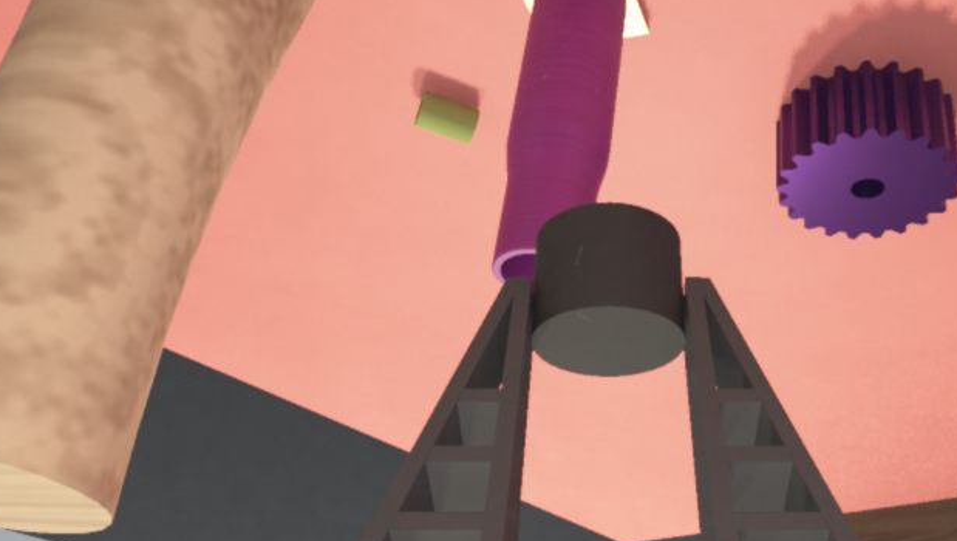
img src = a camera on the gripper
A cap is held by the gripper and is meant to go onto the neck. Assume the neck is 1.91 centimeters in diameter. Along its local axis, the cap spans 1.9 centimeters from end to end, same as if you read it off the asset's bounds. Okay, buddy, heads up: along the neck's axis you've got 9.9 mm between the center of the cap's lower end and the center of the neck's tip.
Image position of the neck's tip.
(539, 274)

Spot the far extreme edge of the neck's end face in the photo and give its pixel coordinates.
(537, 298)

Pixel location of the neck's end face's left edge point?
(491, 268)

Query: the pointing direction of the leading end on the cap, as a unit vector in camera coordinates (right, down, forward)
[0.00, -0.86, 0.51]

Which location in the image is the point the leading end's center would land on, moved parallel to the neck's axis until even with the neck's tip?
(613, 195)

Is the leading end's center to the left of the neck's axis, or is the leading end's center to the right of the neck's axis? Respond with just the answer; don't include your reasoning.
Right

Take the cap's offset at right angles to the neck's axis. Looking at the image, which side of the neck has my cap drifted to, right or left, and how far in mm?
Right, 11.5 mm

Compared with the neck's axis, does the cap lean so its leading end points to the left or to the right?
Left

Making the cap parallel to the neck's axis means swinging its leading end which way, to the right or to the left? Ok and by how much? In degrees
Right, 5.3°

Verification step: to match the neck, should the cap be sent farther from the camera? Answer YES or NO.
YES

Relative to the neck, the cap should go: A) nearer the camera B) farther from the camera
B
